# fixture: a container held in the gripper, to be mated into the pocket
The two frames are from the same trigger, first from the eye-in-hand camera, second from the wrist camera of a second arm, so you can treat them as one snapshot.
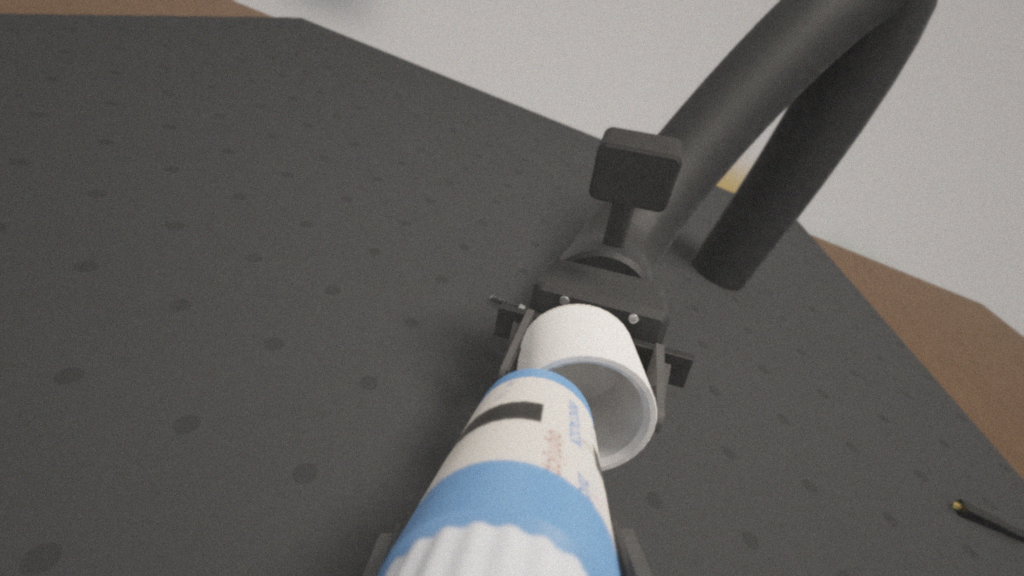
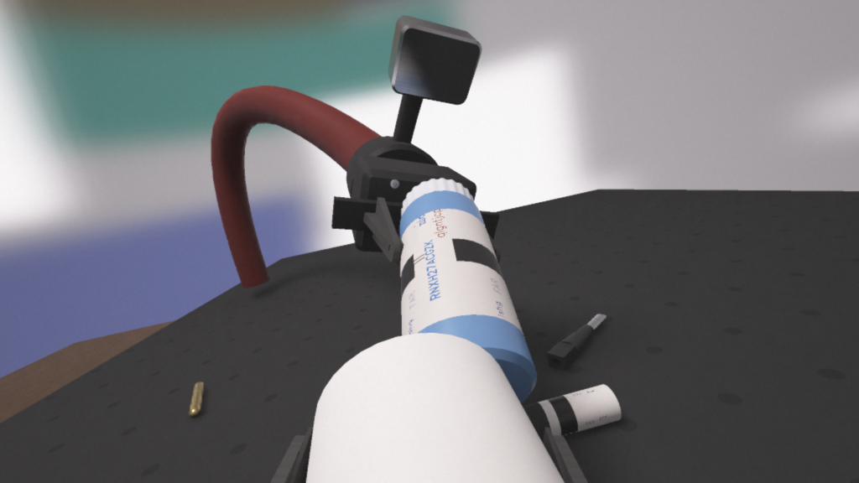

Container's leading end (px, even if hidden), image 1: [534, 423]
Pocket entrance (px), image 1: [583, 417]
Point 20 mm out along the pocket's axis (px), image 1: [588, 457]
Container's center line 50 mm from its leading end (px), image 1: [520, 500]
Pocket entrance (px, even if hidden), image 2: [416, 414]
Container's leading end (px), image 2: [471, 394]
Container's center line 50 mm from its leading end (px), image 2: [450, 278]
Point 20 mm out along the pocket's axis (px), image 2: [406, 365]
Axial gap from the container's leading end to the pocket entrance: 6 mm
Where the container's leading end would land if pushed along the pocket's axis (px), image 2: [477, 409]
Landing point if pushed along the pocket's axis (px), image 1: [535, 412]
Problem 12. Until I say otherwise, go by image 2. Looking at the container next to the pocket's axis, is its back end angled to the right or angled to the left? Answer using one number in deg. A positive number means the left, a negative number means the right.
-9.6
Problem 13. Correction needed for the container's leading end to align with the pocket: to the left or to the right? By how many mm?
Left, 17 mm
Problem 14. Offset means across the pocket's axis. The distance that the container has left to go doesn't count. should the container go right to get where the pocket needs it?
no
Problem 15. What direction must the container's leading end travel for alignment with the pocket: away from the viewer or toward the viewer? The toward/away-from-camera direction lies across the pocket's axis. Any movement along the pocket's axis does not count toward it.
Toward
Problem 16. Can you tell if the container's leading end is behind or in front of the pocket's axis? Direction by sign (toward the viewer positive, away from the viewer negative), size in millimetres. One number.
-6
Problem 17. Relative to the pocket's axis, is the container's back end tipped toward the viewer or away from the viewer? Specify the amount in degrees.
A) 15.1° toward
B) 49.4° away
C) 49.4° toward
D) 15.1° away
A
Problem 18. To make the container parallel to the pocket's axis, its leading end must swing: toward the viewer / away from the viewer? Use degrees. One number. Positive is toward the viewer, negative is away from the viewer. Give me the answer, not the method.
+15.1
